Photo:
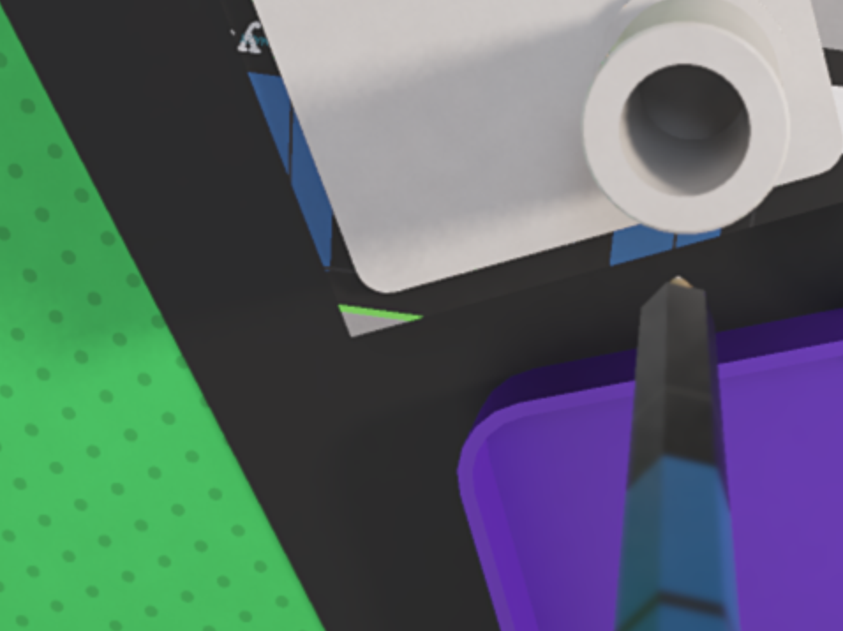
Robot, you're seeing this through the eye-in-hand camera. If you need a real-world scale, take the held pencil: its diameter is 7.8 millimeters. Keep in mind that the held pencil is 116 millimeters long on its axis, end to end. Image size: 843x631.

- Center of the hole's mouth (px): (684, 131)
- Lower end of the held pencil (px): (678, 280)
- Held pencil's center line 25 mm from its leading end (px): (678, 350)
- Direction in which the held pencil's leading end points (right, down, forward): [0.00, -0.38, 0.93]
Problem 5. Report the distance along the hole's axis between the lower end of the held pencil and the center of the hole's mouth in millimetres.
Hard to tell from nearly end-on: about 0 to 13 mm. A look from the side would help.
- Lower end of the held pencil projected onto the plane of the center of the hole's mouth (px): (678, 275)
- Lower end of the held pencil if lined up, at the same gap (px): (684, 134)
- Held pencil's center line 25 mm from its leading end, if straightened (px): (668, 350)
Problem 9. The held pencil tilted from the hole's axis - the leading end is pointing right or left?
Left
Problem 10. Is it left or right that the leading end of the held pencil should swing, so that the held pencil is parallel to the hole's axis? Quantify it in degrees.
Right, 2°
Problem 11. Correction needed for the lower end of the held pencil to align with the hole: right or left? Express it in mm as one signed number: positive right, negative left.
1
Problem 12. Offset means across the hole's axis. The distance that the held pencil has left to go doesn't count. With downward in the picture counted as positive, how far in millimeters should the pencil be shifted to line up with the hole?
-16 mm
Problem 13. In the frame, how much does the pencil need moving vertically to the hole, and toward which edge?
16 mm, toward the top edge
